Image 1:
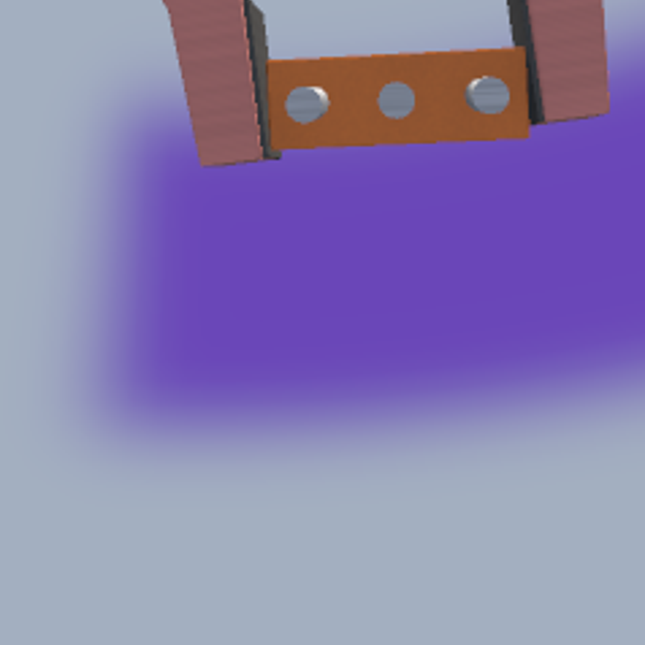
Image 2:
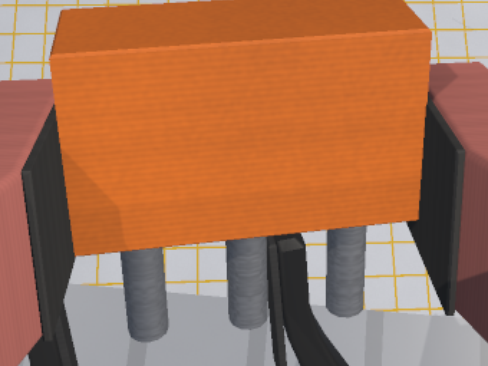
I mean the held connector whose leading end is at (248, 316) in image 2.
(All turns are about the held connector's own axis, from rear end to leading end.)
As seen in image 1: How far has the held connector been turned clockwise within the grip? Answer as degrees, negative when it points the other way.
5
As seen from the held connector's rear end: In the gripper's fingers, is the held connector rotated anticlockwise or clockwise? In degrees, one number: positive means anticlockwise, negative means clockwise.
5
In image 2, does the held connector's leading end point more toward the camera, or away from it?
away
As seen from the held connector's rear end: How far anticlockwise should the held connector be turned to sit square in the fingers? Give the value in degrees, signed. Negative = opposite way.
-5
